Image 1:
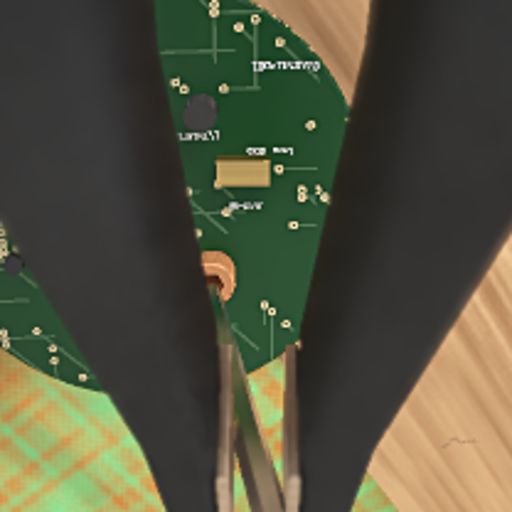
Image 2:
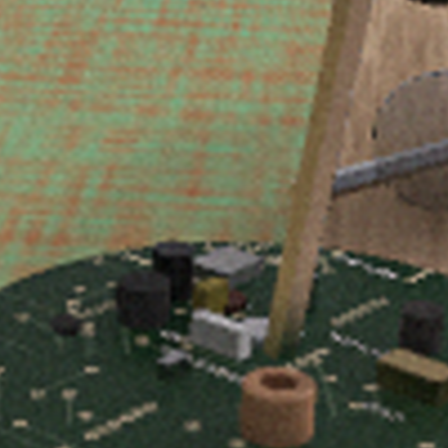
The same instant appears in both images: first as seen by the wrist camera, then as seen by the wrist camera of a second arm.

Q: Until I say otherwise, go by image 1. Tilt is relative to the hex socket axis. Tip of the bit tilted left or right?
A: Left
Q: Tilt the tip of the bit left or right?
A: Right
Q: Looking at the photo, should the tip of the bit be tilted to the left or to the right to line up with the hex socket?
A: To the right.
